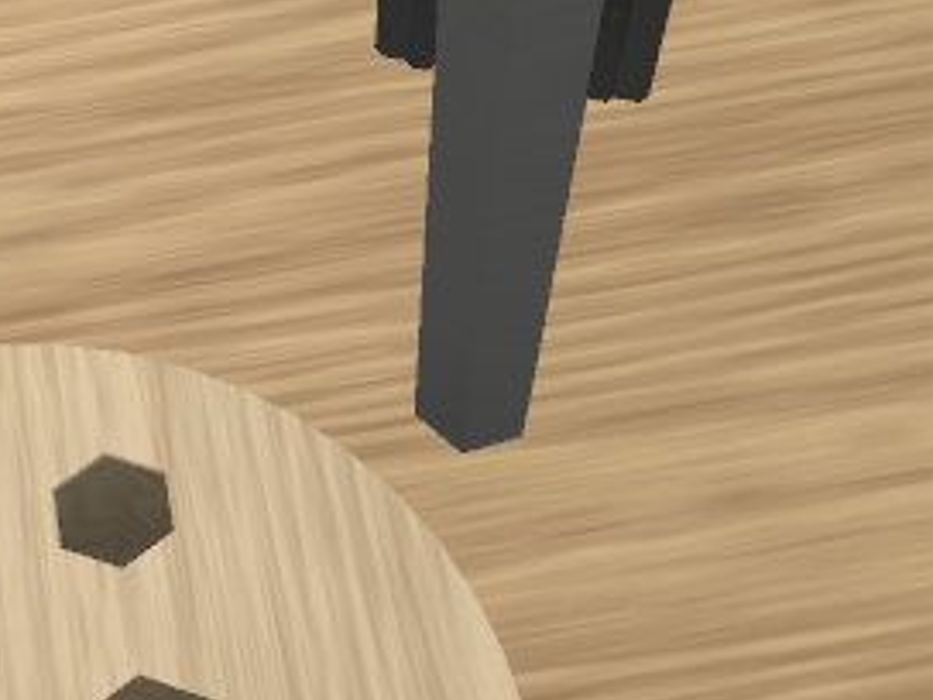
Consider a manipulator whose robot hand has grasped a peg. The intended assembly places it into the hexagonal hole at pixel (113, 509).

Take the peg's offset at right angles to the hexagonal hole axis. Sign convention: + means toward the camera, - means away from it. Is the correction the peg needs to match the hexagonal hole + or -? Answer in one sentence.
The correction is +.
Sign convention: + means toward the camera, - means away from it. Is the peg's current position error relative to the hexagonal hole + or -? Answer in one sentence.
The error is -.
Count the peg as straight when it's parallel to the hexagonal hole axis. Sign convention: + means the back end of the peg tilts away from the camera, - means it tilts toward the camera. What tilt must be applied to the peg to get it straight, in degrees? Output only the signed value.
+9
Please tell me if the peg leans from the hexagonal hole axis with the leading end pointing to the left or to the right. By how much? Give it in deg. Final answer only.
right, 1 degree
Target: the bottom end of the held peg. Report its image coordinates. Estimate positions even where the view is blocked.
[473, 399]
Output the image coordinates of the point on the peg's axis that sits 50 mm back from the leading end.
[500, 186]
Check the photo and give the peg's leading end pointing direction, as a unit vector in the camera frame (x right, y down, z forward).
[0.08, 0.44, 0.89]
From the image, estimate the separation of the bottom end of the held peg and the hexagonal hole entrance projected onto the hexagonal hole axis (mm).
10.9 mm
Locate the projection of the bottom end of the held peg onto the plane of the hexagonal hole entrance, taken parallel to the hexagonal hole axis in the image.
[468, 449]
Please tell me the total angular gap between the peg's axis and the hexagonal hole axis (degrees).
10 degrees
